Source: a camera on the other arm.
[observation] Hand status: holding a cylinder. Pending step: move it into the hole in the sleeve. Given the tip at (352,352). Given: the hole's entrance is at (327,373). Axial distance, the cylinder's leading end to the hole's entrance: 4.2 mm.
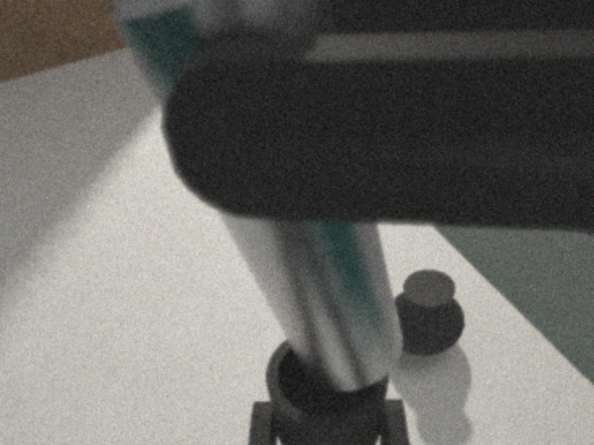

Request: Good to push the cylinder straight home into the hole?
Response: Not yet. Swing the cylinder's rear end 15 degrees right, pivoting on its tip. Shift the cylinder 5.1 mm left and 2.2 mm toward the camera. Then push it straight in.
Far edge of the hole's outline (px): (328,334)
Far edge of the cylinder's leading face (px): (352,321)
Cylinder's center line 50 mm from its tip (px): (256,96)
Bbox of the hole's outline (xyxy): [277, 334, 377, 416]
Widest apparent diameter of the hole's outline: 100 px
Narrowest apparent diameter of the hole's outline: 81 px
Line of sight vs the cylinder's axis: 39 degrees
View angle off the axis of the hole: 35 degrees
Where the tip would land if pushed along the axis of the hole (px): (351,365)
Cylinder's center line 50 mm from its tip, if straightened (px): (368,79)
